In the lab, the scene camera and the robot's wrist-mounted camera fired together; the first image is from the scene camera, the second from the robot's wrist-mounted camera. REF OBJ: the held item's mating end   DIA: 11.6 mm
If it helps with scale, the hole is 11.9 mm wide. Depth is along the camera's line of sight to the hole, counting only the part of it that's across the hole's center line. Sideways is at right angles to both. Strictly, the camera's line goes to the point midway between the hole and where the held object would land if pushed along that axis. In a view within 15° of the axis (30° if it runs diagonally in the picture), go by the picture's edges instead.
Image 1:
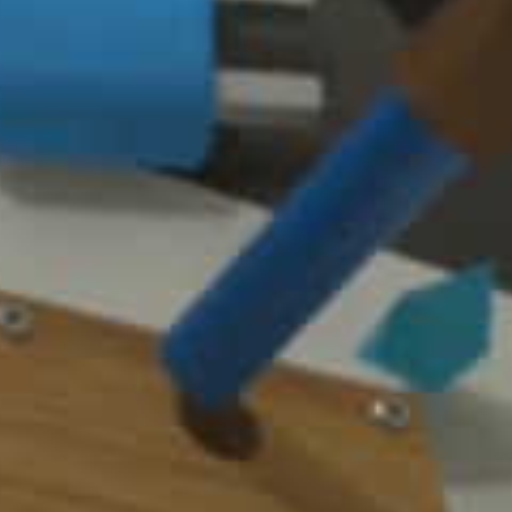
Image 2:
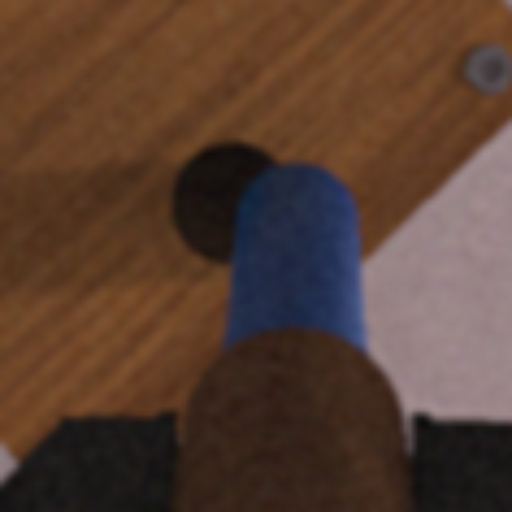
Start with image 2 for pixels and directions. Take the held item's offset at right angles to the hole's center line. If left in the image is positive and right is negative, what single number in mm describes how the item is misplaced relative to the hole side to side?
-5.7 mm
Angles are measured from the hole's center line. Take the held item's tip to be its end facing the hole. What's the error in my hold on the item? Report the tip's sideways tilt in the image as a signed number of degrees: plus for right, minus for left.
6°
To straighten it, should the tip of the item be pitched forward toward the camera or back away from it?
The tip should be pitched back away from the camera.
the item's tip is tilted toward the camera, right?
yes
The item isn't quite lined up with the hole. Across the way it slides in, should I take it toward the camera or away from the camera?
toward
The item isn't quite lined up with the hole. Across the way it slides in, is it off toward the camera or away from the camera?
away
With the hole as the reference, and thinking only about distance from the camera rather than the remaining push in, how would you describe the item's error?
Further from the camera than the target
